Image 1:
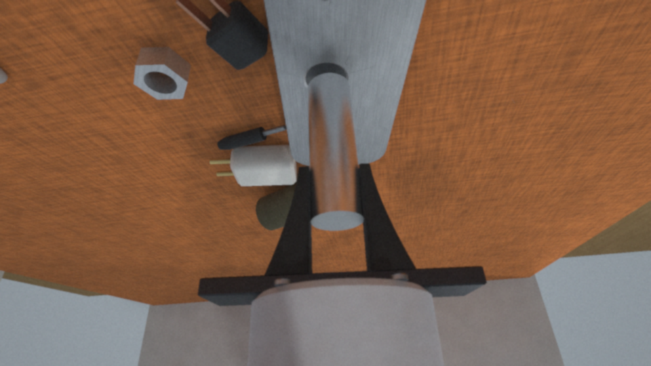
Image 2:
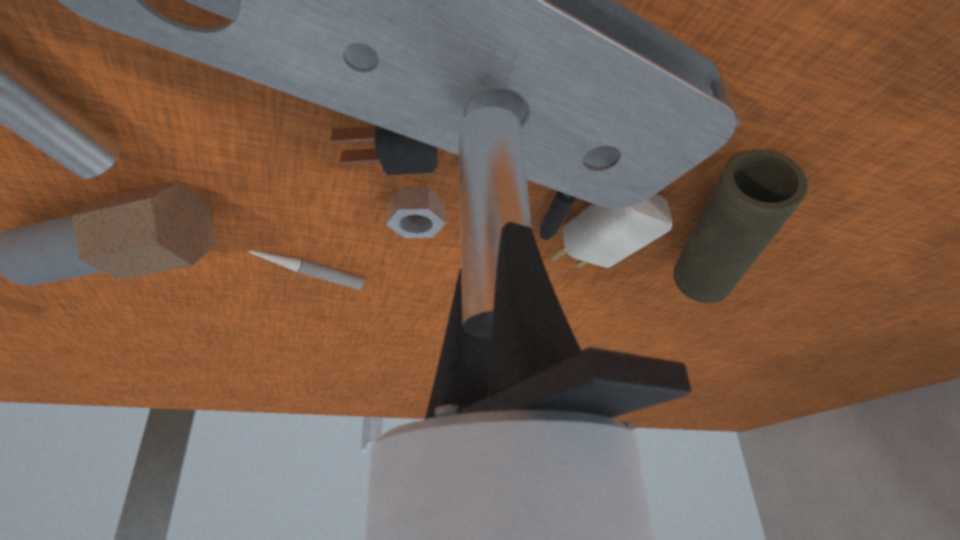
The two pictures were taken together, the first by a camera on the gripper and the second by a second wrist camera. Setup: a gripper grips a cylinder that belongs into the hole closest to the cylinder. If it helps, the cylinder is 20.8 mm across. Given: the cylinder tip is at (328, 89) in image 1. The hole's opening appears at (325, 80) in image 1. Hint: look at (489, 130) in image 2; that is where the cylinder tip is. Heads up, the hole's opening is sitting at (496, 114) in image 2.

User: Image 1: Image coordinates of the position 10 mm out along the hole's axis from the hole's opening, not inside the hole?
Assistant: (326, 94)
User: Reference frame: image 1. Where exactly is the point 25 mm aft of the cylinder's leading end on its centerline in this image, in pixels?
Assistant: (331, 130)
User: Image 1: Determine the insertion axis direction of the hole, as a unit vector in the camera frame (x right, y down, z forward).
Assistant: [-0.04, -0.88, 0.47]
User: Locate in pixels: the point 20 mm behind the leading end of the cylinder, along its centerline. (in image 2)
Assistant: (492, 178)
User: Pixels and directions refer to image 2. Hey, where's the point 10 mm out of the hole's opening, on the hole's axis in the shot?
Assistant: (498, 136)
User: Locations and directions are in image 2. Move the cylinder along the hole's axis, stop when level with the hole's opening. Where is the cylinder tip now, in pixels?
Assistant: (488, 108)
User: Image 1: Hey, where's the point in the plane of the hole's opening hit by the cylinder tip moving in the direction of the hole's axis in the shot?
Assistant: (327, 74)
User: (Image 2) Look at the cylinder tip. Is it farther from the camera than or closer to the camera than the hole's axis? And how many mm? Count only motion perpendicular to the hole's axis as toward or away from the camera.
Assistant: 3 mm closer
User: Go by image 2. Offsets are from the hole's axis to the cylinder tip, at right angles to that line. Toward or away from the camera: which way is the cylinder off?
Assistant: Toward the camera
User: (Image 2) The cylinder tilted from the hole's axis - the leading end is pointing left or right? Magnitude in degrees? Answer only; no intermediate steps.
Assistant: 0 degrees
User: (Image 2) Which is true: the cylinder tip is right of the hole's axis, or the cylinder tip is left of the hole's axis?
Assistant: left
